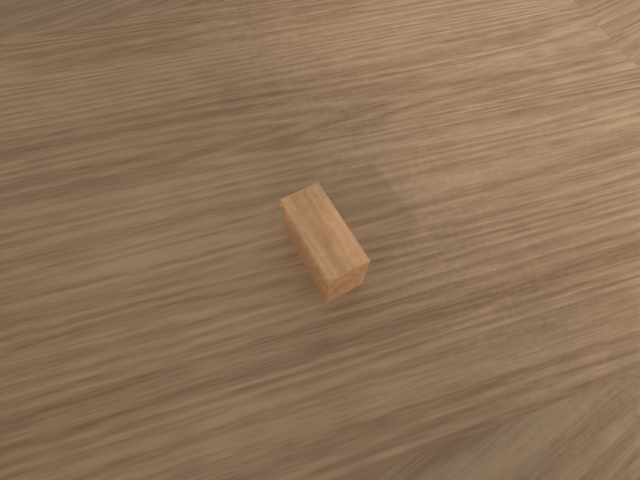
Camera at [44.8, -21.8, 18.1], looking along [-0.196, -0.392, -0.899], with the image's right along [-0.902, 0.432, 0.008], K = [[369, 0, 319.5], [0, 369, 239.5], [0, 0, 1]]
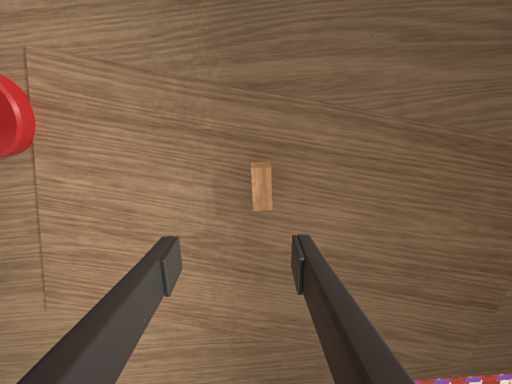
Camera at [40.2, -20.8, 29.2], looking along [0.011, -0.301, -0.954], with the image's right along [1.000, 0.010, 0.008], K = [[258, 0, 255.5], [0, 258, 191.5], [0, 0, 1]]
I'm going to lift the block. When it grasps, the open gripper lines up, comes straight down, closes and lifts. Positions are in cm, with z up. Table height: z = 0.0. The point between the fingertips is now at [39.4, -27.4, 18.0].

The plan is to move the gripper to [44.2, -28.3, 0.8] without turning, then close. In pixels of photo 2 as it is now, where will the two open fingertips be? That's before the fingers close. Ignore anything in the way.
[264, 179] and [312, 179]

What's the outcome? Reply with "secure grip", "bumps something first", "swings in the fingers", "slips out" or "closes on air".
bumps something first

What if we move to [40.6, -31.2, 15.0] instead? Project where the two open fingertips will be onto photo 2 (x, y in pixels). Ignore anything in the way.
[217, 279] and [300, 278]

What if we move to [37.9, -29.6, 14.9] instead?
[172, 256] and [258, 255]

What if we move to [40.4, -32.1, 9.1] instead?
[223, 246] and [284, 245]

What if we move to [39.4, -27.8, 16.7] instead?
[187, 245] and [287, 244]

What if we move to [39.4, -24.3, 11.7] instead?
[202, 164] and [280, 163]

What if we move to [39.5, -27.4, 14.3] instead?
[197, 221] and [283, 220]

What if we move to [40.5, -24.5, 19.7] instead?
[191, 209] and [328, 208]

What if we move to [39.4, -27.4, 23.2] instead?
[134, 343] and [315, 341]
